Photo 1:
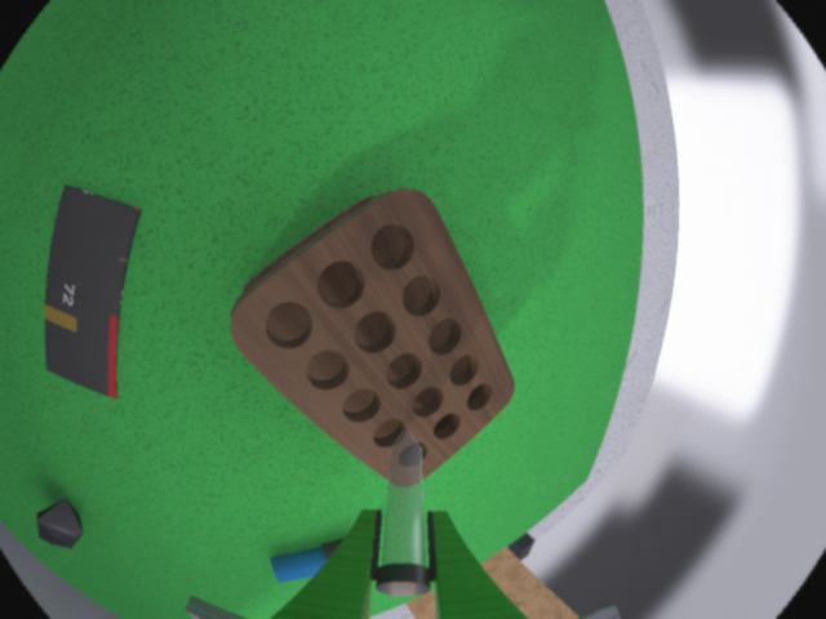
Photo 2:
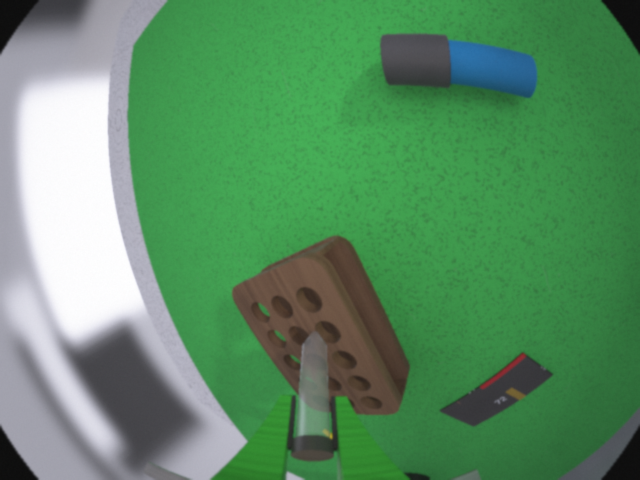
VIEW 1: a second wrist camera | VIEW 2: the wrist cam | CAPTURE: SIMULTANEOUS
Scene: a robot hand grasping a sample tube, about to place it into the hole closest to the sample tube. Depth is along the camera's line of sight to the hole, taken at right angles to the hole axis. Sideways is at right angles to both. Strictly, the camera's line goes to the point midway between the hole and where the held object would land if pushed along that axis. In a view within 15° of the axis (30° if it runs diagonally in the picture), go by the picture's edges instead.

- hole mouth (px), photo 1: x=390, y=433
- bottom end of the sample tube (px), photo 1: x=406, y=432
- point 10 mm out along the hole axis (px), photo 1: x=399, y=447
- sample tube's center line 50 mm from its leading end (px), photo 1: x=404, y=527
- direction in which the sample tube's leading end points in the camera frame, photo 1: [0.00, -0.31, 0.95]
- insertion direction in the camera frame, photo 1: [-0.46, -0.26, 0.85]
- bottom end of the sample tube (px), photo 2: x=314, y=333
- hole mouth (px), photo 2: x=327, y=332
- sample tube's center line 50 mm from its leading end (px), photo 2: x=313, y=407
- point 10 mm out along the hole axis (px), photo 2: x=319, y=343
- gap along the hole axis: 3.0 mm
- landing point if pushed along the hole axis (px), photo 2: x=317, y=330
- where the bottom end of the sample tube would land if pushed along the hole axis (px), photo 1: x=403, y=428
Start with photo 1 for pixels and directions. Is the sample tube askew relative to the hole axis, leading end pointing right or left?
right
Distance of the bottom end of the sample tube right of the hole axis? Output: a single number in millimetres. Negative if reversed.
6.4
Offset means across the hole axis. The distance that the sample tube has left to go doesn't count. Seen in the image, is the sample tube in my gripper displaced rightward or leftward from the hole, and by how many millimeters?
Rightward, 6.4 mm
